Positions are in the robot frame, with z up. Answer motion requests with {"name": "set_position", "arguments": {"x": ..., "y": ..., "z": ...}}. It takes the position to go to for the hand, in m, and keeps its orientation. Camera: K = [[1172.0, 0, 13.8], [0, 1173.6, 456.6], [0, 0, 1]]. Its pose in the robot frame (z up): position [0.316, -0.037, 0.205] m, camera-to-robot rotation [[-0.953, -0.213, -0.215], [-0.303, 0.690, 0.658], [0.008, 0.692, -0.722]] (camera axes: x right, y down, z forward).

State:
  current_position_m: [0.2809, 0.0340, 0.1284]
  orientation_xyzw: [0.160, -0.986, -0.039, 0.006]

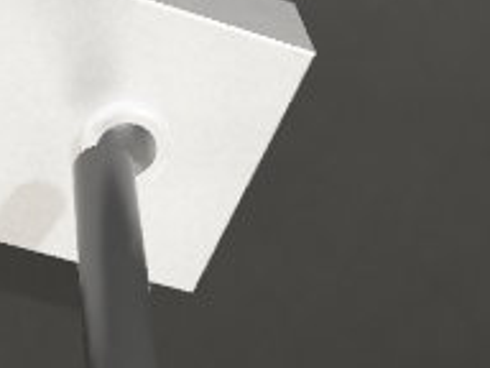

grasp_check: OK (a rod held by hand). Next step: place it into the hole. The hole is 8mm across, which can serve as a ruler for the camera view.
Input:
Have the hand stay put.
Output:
{"name": "set_position", "arguments": {"x": 0.2809, "y": 0.0340, "z": 0.1284}}
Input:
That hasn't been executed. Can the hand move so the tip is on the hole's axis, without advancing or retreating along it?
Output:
{"name": "set_position", "arguments": {"x": 0.2768, "y": 0.0348, "z": 0.1284}}
